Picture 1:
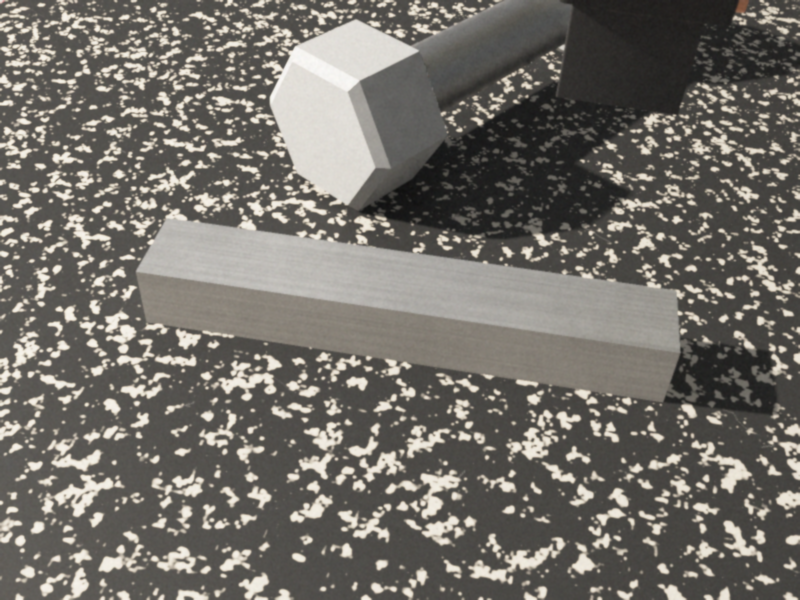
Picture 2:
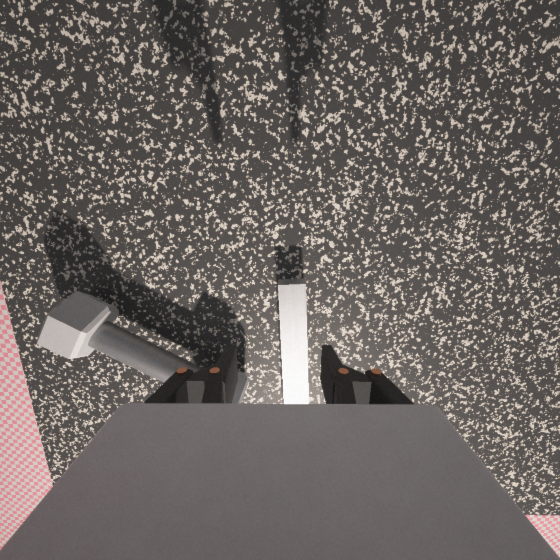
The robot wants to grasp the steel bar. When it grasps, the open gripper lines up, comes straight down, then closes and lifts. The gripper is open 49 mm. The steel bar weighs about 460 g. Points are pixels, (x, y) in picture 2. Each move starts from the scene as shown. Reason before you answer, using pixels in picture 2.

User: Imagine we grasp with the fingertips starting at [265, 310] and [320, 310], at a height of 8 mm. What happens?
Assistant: Way in: clear.
The fingers overlap it by 11 mm from their tips.
Width at the pads: 23 mm
Once gripped, the pads press on it head-on.
Weight: about 460 g
Center of mass: [294, 354], 43 mm horizontally from the middle of where it's gripped
The pads can hold that.
Answer: It's held firmly, and lifts cleanly.

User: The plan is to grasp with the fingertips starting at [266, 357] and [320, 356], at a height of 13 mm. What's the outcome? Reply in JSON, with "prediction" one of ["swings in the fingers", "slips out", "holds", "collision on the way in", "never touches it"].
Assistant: Way in: clear.
The fingers overlap it by 5 mm from their tips.
Width at the pads: 23 mm
Once gripped, the pads press on it head-on.
Weight: about 460 g
Center of mass: [294, 354], 1 mm horizontally from the middle of where it's gripped
The pads can hold that.
Answer: {"prediction": "holds"}

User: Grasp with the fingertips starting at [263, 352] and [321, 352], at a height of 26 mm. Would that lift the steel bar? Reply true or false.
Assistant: Way in: clear.
Between the pads: nothing. They close 7 mm short of it.
Answer: false

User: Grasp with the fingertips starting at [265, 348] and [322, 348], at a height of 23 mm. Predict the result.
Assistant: Way in: clear.
Between the pads: nothing. They close 4 mm short of it.
Answer: The fingers miss it, and close on air.

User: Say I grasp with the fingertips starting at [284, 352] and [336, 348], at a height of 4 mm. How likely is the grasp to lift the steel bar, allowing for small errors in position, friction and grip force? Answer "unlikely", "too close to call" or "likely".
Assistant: Way in: a finger hits the steel bar at [282, 372].
Answer: unlikely
